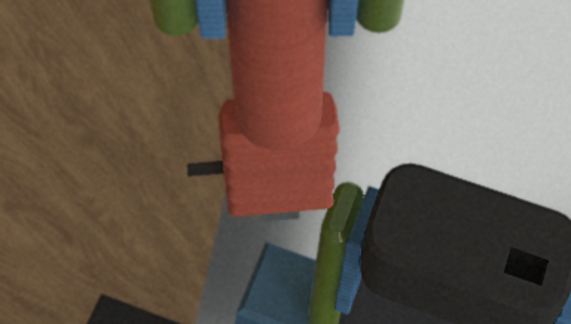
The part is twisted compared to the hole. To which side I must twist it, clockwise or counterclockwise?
Clockwise
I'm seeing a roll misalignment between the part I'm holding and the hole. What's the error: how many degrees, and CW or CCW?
25° CCW
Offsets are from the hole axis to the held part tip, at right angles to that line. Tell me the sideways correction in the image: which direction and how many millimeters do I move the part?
Right, 32 mm
